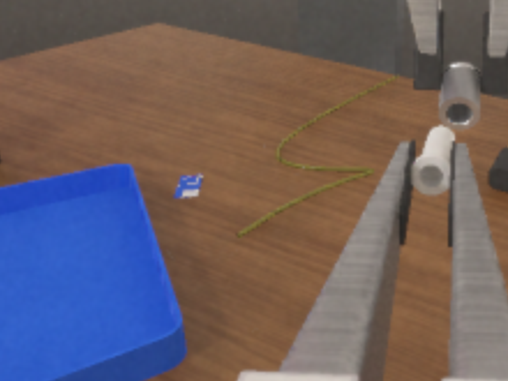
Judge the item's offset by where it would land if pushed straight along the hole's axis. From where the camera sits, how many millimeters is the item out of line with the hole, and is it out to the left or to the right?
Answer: 5 mm, to the left

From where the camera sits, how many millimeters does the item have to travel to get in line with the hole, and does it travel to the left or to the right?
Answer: 5 mm, to the right

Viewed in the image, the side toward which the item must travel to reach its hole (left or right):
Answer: Right

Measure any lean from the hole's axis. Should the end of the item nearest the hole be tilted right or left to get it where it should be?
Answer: left

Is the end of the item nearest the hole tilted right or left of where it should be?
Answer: right

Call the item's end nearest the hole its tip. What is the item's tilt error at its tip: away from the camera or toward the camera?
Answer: The tip is off by 20° away from the camera.

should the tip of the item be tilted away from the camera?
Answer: no
